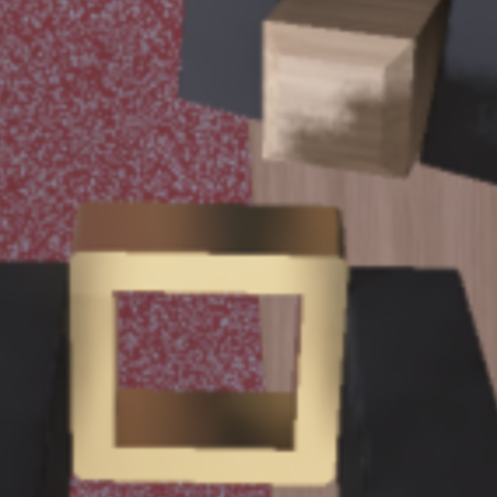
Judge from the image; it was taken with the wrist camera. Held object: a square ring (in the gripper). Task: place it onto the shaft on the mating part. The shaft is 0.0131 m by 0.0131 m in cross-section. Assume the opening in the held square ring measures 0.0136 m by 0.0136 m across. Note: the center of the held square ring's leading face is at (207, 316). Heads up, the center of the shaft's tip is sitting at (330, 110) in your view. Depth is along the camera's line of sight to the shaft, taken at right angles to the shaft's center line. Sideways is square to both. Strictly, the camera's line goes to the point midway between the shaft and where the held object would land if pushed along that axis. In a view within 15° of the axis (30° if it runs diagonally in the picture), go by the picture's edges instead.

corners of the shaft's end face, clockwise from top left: (280, 54), (384, 68), (379, 165), (278, 151)
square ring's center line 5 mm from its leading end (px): (206, 350)
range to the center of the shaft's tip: 17.5 cm
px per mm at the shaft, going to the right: 11.7
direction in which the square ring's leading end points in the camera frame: [0.02, -0.55, 0.83]
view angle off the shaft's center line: 29°
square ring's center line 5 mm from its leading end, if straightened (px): (185, 349)
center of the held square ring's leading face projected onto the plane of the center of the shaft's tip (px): (306, 159)
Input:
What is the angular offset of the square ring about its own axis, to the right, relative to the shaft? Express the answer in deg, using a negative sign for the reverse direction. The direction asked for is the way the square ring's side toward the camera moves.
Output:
1
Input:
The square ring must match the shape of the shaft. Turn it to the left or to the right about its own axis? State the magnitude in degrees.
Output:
left, 1°
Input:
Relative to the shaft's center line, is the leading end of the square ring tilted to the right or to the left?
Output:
left
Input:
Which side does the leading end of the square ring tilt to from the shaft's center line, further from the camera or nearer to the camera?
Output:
further
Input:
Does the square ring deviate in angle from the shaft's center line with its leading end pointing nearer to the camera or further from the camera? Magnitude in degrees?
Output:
further, 9°
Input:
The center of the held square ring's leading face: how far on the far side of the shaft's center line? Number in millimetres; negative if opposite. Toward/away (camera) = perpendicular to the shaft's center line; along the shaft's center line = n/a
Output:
5.3
